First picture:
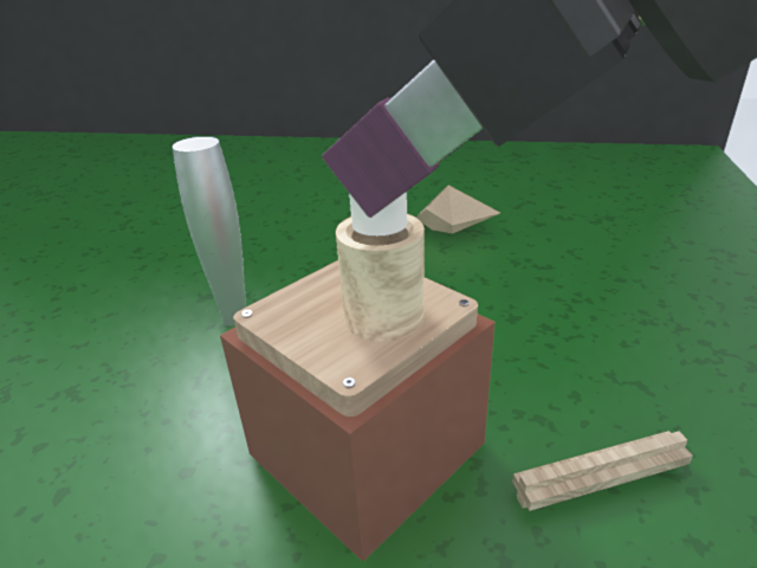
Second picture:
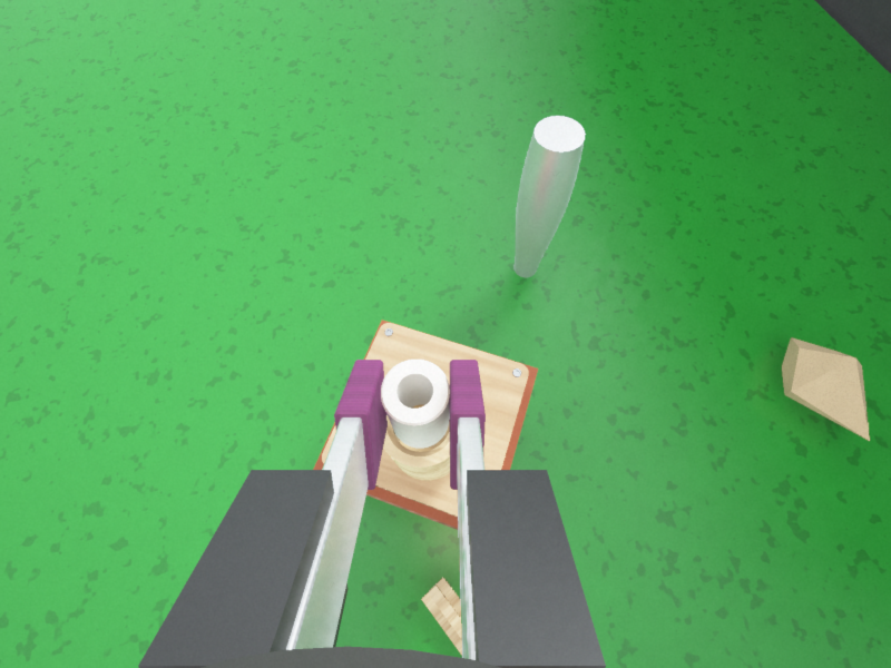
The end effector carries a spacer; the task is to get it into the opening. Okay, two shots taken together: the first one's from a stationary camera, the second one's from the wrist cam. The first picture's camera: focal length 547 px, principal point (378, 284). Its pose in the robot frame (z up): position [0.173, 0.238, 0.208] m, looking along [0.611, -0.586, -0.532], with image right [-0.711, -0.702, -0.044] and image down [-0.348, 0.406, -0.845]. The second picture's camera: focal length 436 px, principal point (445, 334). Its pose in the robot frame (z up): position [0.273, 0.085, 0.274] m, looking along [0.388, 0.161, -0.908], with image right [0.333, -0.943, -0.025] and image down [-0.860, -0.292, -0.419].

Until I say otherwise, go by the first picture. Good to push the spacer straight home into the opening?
Yes. It's lined up and straight, so guide it straight in.
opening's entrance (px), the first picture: (379, 229)
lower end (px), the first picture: (379, 223)
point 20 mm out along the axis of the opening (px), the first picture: (377, 178)
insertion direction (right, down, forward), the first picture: [0.04, 0.85, 0.53]
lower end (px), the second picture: (420, 419)
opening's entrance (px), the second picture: (421, 420)
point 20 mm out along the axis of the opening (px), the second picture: (416, 405)
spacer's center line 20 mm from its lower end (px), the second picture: (417, 402)
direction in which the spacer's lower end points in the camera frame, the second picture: [0.00, 0.44, 0.90]
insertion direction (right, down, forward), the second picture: [0.02, 0.42, 0.91]
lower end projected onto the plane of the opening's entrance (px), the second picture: (421, 420)
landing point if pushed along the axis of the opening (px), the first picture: (380, 229)
